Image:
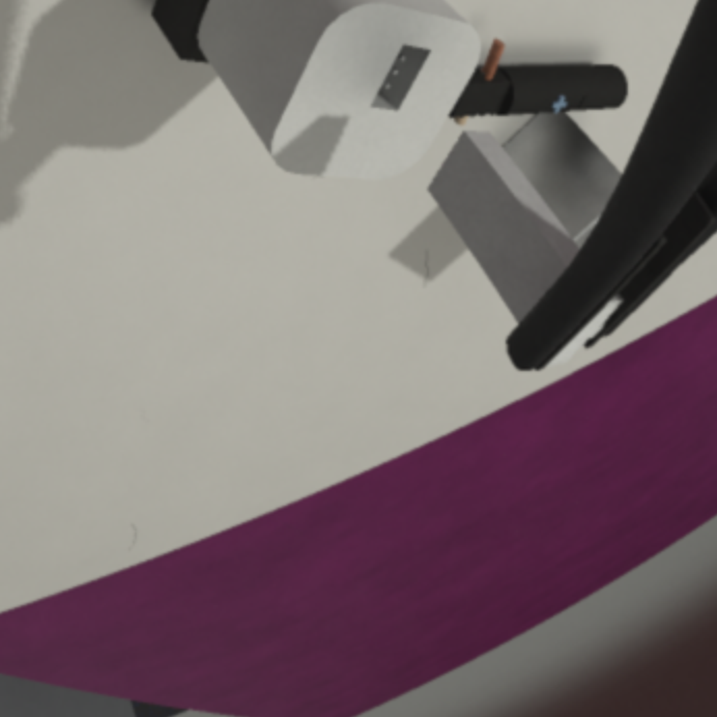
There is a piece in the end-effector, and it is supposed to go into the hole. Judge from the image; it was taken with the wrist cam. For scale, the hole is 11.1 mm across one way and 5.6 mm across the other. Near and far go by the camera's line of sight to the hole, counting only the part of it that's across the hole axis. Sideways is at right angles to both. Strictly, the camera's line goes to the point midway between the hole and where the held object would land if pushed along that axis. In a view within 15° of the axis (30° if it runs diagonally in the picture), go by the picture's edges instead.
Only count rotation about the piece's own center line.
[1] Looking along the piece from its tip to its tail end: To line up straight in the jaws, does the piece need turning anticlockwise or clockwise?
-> clockwise
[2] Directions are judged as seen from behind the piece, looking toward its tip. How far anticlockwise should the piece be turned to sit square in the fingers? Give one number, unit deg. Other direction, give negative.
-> 15
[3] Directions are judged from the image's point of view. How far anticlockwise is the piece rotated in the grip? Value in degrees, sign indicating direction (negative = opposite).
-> -15
